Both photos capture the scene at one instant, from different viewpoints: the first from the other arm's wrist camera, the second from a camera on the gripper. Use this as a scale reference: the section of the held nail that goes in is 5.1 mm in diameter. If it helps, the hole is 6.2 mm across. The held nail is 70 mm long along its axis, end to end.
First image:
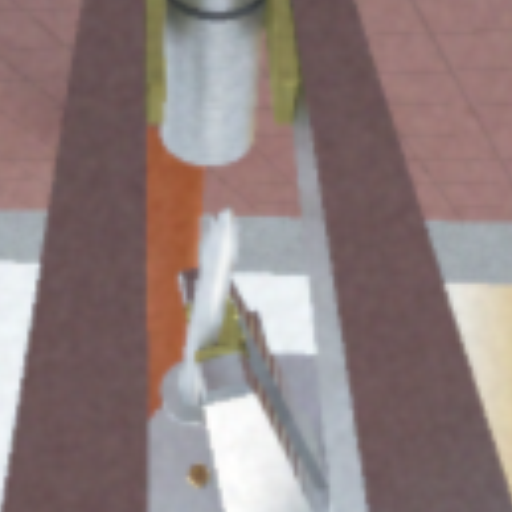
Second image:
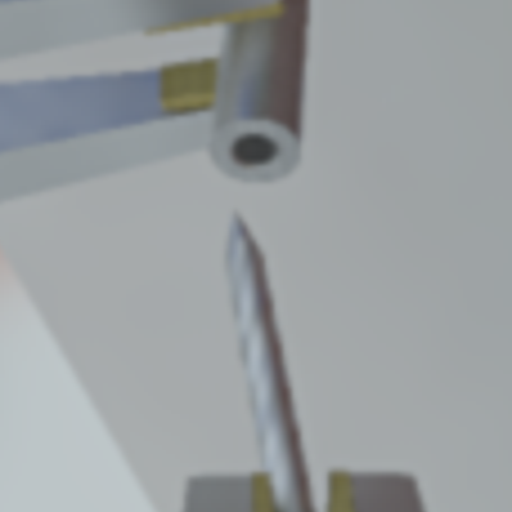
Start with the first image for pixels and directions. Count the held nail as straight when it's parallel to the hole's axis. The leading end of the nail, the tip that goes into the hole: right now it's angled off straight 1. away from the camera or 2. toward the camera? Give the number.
2
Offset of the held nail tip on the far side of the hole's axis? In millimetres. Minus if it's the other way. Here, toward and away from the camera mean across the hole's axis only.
-0.9
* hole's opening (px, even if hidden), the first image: [207, 130]
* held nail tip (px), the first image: [228, 208]
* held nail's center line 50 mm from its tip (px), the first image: [200, 350]
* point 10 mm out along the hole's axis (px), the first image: [204, 181]
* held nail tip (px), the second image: [235, 213]
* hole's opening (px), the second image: [255, 152]
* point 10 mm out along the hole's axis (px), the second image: [250, 207]
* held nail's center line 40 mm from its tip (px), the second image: [287, 481]
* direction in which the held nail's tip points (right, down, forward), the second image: [-0.15, -0.81, 0.57]
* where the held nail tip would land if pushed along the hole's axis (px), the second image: [242, 134]
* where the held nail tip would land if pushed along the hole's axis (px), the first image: [233, 137]
